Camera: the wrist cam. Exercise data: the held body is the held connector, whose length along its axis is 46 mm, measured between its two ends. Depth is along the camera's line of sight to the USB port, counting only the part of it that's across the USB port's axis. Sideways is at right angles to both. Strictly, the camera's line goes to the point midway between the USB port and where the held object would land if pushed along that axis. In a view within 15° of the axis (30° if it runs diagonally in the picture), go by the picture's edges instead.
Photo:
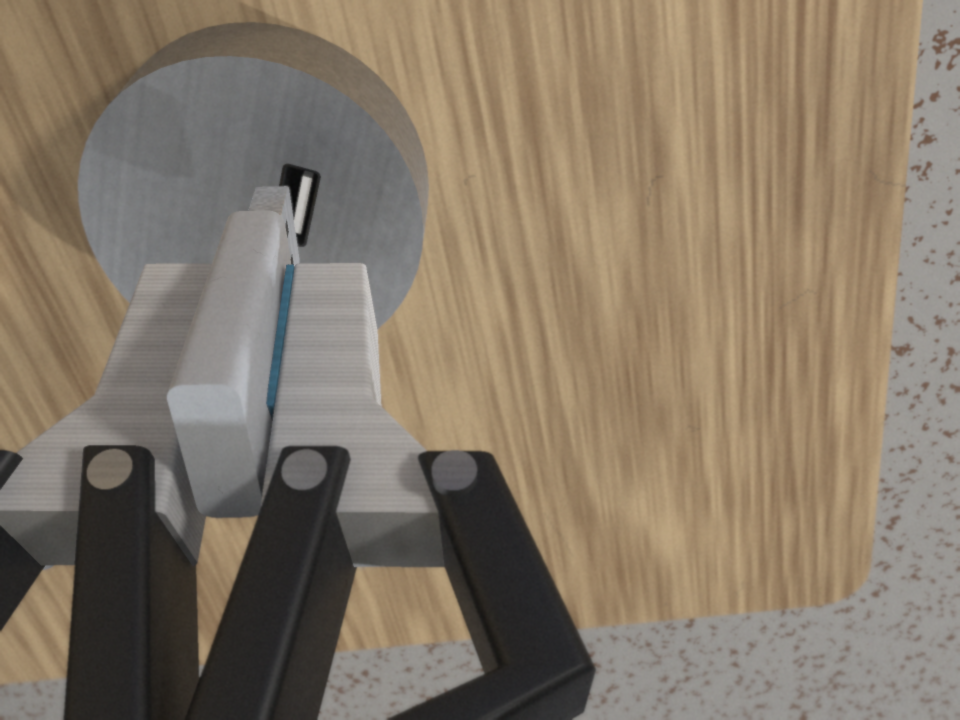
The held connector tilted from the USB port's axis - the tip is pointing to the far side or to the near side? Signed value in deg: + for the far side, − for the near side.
-1
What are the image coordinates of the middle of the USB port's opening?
[294, 206]
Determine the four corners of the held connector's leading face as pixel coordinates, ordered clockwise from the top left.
[255, 186], [288, 185], [300, 261], [268, 262]
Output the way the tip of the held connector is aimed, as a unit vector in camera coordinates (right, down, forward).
[-0.02, -0.63, 0.78]
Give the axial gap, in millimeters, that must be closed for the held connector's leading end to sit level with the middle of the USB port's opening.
12.1 mm
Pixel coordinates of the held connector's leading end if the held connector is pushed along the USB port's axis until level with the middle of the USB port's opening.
[293, 185]
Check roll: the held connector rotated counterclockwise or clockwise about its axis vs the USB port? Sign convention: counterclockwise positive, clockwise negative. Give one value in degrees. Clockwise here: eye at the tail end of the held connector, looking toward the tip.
17
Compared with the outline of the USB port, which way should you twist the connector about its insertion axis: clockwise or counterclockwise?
Twist it clockwise.
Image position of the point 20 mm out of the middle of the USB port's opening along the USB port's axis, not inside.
[269, 276]
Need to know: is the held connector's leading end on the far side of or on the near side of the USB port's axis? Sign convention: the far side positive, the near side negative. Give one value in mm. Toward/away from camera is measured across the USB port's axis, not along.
-3.2
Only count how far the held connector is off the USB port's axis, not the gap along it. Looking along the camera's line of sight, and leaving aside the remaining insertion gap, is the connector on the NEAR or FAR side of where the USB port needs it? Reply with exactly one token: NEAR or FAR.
NEAR
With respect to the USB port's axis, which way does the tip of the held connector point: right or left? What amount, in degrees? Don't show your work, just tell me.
3° left
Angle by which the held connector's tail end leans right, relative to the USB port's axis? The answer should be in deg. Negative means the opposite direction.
3
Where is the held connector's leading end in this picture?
[278, 224]
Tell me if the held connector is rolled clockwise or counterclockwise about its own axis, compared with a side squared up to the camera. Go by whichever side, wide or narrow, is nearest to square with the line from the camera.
counterclockwise
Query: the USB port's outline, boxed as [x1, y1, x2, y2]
[272, 165, 318, 245]
